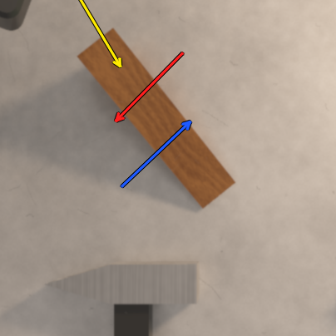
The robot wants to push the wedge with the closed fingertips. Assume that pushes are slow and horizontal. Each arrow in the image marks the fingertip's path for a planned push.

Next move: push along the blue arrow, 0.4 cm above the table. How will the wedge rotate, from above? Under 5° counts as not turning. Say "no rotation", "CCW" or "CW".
CCW
